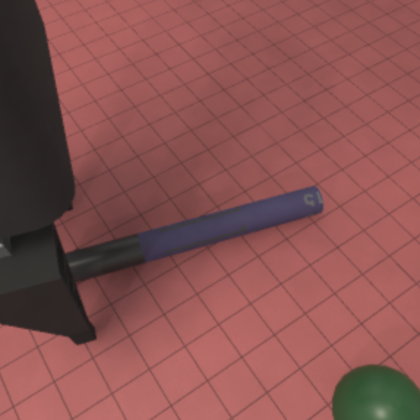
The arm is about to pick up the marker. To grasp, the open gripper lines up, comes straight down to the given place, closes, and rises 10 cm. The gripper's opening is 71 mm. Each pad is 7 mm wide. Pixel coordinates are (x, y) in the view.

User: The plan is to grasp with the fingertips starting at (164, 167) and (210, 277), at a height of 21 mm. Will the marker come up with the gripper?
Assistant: No
